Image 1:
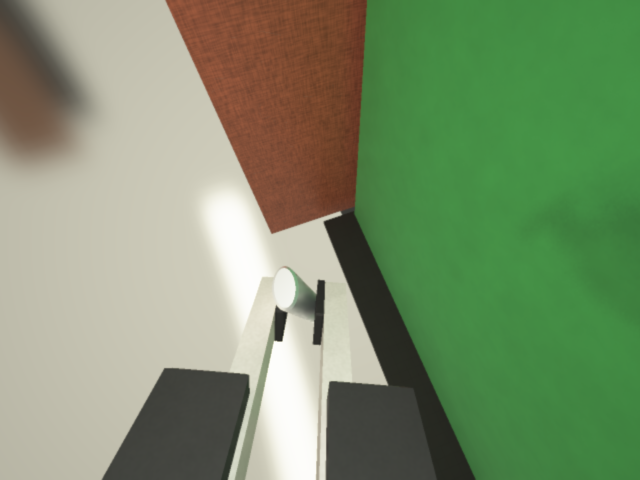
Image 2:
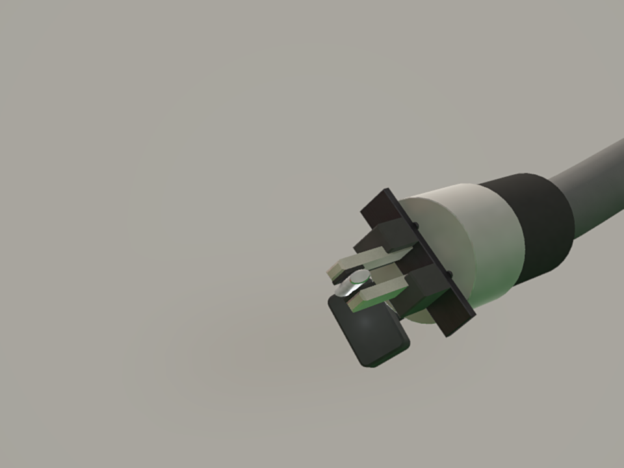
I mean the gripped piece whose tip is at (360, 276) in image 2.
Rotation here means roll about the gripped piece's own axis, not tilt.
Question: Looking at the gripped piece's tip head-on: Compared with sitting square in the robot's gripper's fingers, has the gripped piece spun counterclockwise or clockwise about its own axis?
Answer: clockwise
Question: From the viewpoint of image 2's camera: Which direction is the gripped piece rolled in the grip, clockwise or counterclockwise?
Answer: clockwise
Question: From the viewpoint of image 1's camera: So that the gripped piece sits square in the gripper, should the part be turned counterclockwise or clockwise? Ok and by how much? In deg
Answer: clockwise, 10°
